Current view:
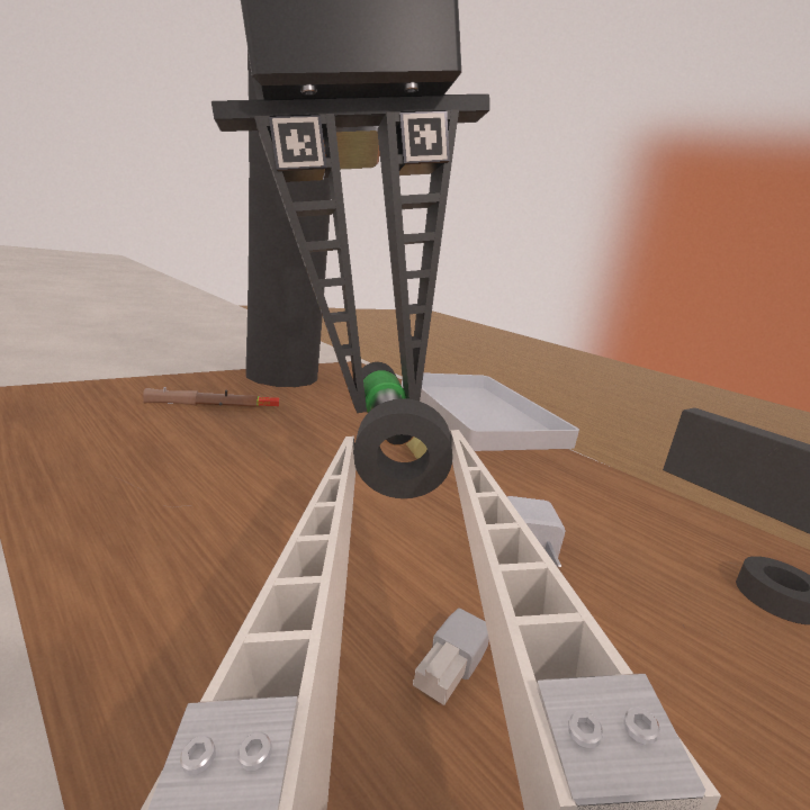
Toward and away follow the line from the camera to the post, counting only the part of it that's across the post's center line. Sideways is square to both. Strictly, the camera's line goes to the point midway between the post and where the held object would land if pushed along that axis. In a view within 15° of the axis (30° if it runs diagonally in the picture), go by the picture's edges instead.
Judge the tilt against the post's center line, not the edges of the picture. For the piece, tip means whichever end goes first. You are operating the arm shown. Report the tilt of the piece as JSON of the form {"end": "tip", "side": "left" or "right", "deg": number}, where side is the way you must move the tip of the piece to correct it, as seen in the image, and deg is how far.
{"end": "tip", "side": "left", "deg": 14}
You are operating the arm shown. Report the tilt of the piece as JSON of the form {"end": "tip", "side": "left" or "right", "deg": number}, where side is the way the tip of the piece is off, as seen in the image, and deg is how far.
{"end": "tip", "side": "right", "deg": 14}
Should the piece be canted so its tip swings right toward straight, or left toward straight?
Left
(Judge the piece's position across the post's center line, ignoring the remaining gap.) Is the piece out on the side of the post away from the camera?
Yes
